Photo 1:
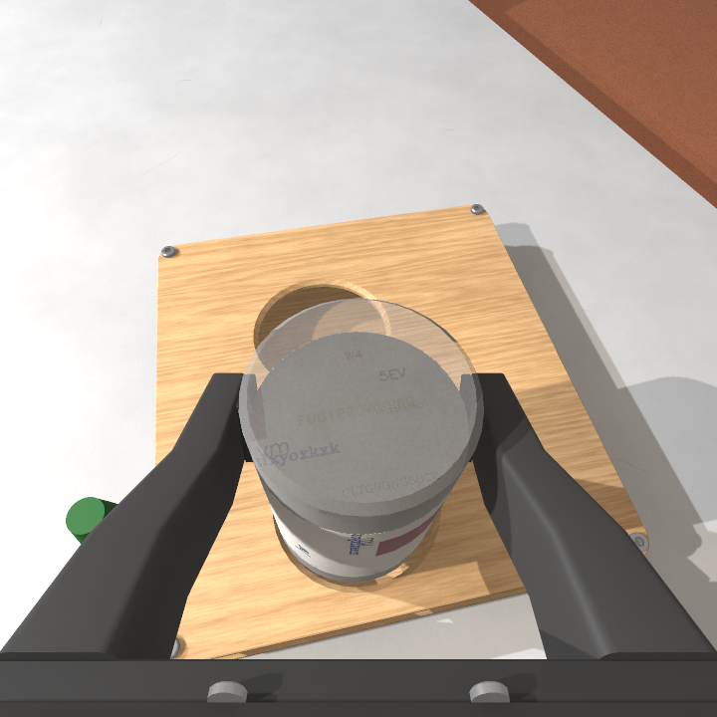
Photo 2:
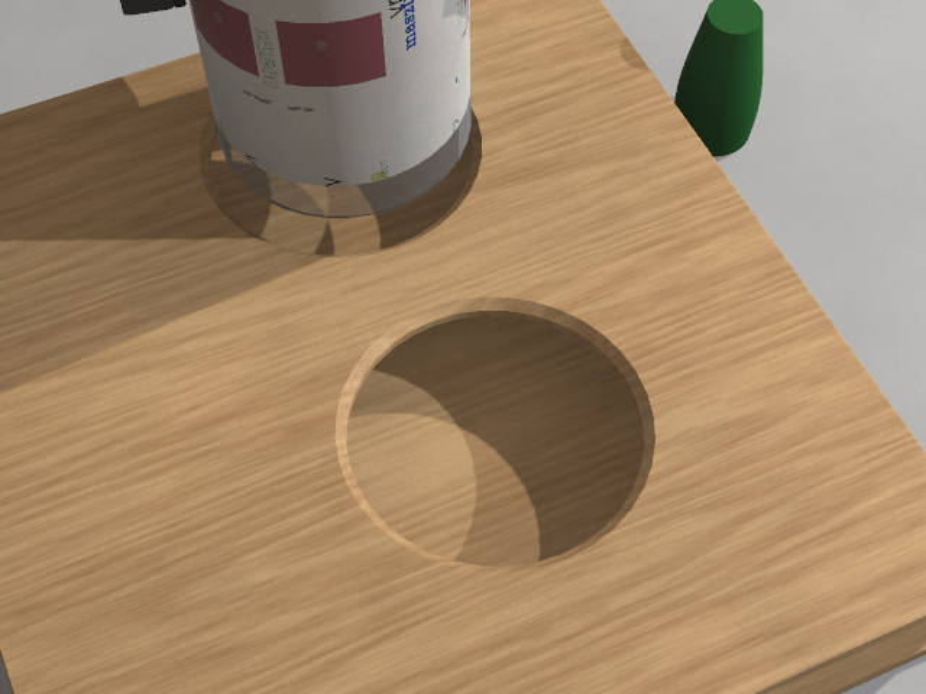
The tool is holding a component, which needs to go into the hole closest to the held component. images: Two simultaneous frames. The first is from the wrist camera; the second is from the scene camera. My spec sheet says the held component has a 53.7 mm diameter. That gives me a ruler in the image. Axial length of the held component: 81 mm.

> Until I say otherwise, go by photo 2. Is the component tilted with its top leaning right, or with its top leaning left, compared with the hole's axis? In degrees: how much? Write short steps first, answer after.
Leading end at [346, 125]
30 mm back along its center line: [334, 23]
If it were straight, that would be at [338, 23]
The difference has a component of 4.4 px left
At about 5.06 px/mm, that's 4.4 / 5.06 = 0.9 mm
Its top leans asin(0.9 / 30) = 2° that way, so its leading end points right
So: 2° left
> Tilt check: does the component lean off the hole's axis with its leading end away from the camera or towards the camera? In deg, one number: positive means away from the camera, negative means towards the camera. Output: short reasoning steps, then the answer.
Leading end at [346, 125]
30 mm back along its center line: [334, 23]
If it were straight, that would be at [338, 23]
The difference has a component of 0.4 px towards the camera
At about 3.59 px/mm, that's 0.4 / 3.59 = 0.1 mm
Its top leans asin(0.1 / 30) = 0° that way
So: 0
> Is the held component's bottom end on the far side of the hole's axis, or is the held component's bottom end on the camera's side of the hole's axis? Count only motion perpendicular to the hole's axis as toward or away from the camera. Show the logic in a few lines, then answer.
Photo 2: leading end at [346, 125], hole at [341, 145]
Photo 1: leading end at [352, 501], hole at [357, 501]
Let g be the gap along the axis, d the offset away from photo 2's camera, and s the offset to the right in photo 2
s ≈ 1.4 mm
In photo 2 it looks 4.2 mm out along the axis: 0.66 g + 0.75 d = 4.2
In photo 1 it looks 0.0 mm out along the axis: 0.29 g - 0.95 d + 0.11 s = 0.0
Solving: g = 4.6 mm, d = 1.6 mm
So: Far side
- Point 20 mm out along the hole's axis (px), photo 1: [357, 482]
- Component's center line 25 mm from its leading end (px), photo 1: [354, 477]
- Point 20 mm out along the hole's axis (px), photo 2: [335, 80]
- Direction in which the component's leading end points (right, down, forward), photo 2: [0.02, 0.56, 0.83]
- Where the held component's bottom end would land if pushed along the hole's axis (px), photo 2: [347, 139]
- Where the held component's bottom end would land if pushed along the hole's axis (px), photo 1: [352, 504]
